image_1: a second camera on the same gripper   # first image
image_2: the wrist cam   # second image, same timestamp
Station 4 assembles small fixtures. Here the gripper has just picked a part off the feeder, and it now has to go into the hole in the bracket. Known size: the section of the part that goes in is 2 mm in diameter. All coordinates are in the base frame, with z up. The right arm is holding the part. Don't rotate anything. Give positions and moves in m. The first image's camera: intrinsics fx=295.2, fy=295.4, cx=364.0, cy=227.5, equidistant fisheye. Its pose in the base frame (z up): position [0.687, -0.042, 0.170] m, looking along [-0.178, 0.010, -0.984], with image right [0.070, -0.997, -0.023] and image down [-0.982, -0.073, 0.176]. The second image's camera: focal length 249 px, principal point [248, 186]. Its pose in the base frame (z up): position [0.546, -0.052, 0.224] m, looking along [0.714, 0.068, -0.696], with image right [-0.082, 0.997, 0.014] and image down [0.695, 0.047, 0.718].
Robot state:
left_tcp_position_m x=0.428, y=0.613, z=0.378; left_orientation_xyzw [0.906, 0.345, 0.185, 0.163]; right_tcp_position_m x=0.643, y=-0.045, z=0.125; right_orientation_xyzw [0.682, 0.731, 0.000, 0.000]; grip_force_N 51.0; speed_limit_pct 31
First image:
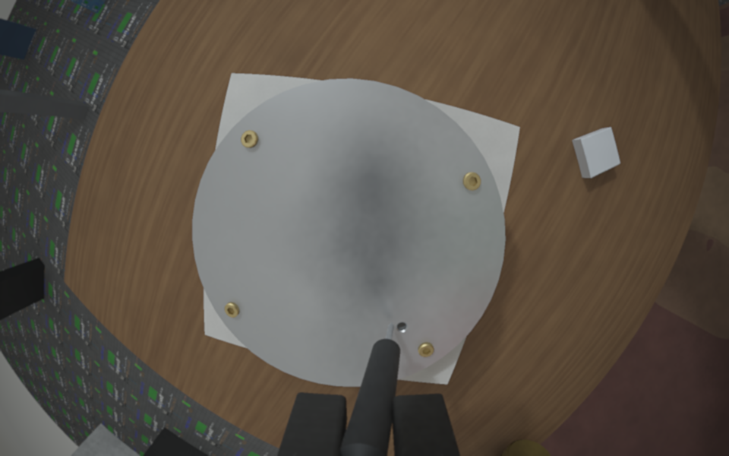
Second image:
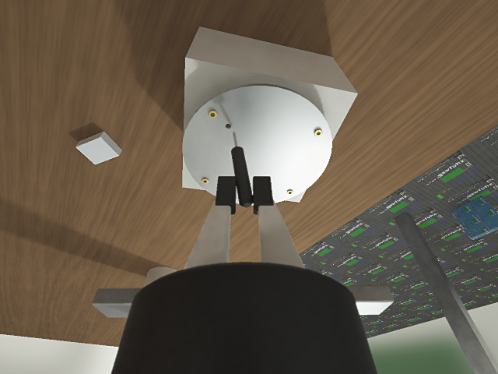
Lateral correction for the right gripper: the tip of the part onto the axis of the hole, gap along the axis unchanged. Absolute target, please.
x=0.641, y=-0.049, z=0.125
